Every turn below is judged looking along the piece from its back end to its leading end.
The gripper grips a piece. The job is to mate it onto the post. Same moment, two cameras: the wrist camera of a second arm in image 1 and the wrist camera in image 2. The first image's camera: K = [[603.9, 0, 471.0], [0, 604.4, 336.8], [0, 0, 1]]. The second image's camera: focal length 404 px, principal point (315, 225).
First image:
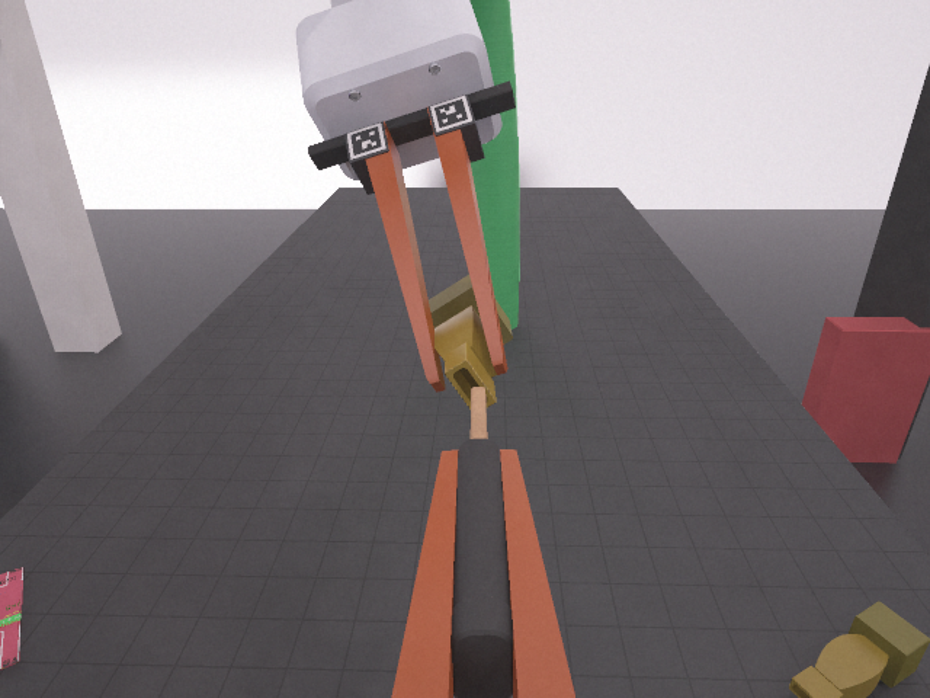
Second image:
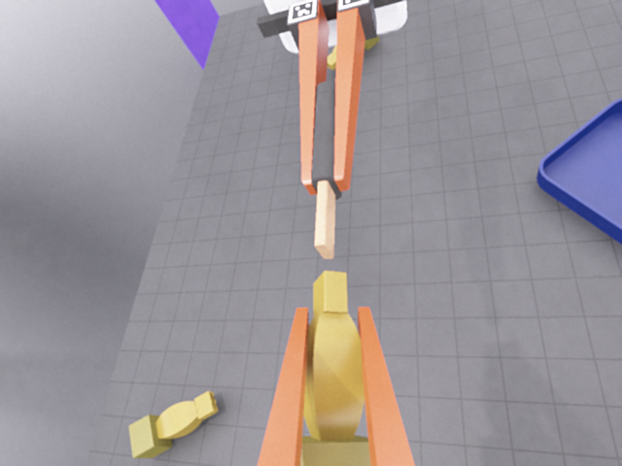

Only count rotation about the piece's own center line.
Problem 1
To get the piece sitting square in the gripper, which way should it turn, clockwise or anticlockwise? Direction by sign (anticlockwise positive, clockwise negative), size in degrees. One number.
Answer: +16
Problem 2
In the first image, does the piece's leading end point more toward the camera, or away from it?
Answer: Toward
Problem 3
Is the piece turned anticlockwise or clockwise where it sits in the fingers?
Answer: Clockwise
